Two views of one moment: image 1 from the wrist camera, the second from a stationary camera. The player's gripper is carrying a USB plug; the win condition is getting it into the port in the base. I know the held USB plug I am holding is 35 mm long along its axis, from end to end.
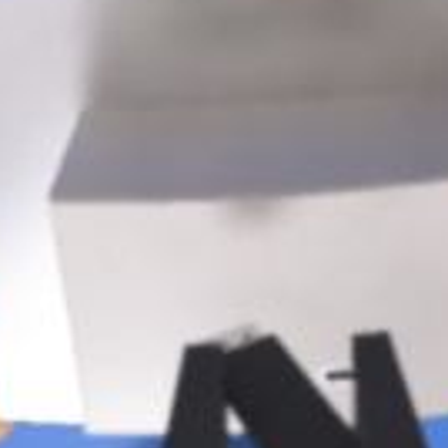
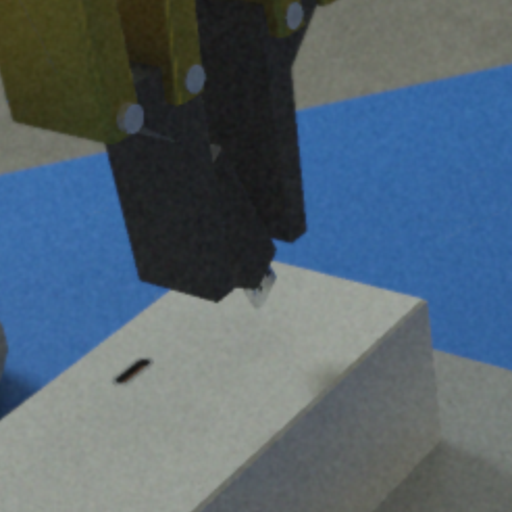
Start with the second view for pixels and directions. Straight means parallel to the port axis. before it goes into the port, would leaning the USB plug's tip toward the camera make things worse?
no

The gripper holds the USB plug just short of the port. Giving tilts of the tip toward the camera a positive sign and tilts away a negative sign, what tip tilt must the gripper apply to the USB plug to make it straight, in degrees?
+16°

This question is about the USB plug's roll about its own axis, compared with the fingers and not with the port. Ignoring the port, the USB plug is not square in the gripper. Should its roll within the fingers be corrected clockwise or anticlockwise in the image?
Clockwise

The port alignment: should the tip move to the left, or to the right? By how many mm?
left, 27 mm

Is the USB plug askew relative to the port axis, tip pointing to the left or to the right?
right

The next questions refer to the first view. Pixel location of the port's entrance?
x=349, y=374

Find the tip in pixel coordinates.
x=228, y=335

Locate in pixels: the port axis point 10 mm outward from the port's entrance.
x=354, y=411

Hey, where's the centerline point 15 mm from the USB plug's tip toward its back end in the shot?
x=267, y=392

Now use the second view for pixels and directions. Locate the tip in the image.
x=264, y=291

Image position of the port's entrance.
x=132, y=371

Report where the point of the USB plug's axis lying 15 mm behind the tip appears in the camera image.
x=236, y=240

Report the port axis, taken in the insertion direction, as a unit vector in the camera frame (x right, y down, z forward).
[0.08, 0.85, 0.52]

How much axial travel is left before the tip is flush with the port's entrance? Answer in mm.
12 mm

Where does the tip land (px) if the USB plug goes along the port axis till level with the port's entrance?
x=273, y=346

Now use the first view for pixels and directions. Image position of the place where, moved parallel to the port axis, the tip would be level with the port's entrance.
x=229, y=290
